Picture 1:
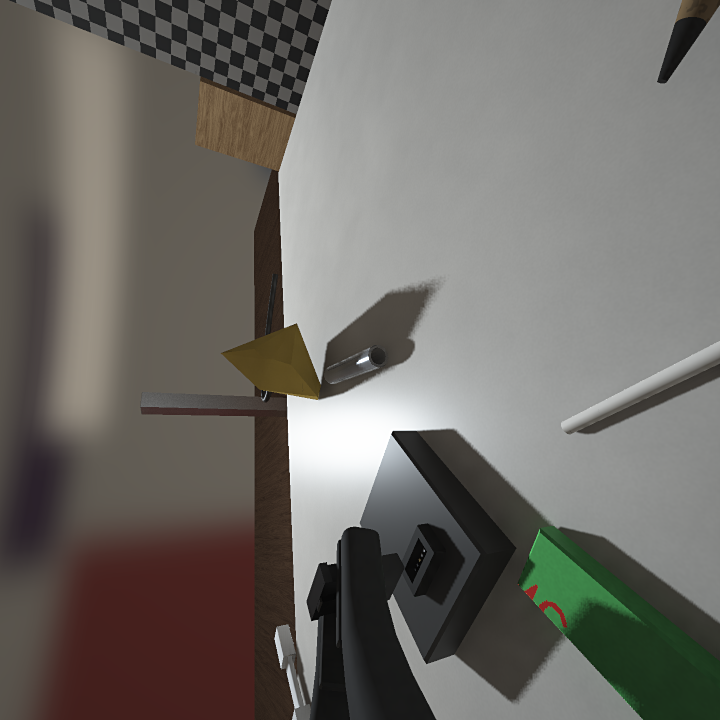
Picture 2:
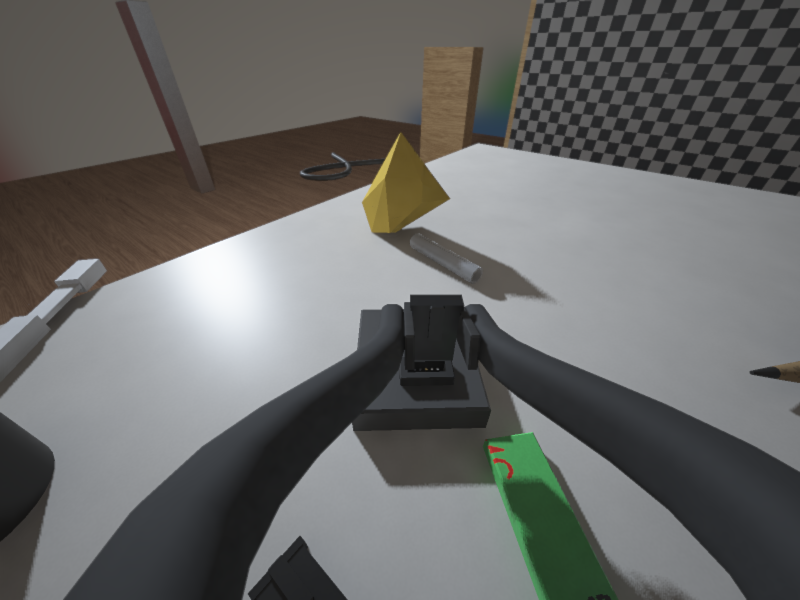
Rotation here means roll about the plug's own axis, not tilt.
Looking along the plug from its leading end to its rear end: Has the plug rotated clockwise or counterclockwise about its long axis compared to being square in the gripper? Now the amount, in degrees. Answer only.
0 degrees

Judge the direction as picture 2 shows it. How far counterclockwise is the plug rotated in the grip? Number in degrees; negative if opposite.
0
